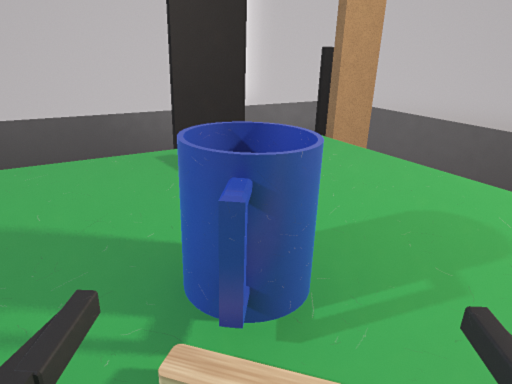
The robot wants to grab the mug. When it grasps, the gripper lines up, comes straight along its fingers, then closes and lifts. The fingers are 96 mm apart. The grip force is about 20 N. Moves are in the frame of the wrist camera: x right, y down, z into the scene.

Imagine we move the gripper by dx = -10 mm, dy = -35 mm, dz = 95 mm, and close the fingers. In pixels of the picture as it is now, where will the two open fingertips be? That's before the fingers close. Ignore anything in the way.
[155, 180] and [340, 187]

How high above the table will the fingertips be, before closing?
86 mm

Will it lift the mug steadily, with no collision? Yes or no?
Yes
